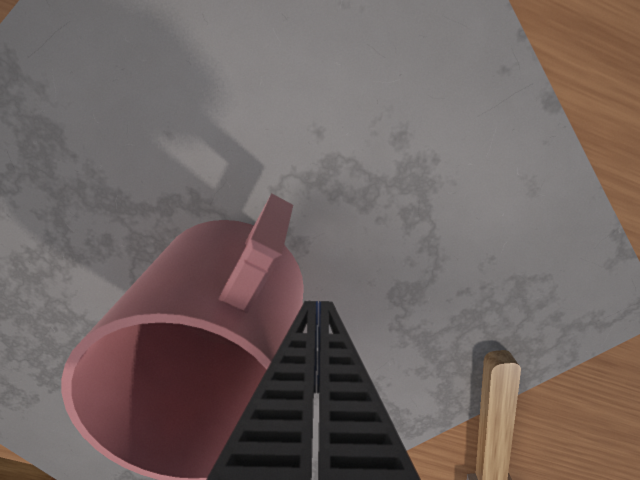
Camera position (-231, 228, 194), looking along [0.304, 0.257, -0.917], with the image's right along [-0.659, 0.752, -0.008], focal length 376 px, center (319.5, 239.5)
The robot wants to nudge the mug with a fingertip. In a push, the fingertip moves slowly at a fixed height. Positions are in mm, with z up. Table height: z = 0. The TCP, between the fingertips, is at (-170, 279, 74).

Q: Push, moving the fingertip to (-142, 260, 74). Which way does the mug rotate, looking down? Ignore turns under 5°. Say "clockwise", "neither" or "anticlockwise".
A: anticlockwise

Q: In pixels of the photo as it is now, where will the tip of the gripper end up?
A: (233, 323)

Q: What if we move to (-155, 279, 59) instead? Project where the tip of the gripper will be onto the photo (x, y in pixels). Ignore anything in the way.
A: (295, 309)

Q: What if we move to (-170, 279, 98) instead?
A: (317, 347)

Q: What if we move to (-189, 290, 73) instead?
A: (374, 289)

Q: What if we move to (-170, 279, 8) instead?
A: (319, 237)

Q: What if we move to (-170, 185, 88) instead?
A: (65, 146)

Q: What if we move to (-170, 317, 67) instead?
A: (387, 347)

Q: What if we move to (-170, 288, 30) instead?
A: (333, 266)

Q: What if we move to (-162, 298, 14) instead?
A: (335, 274)
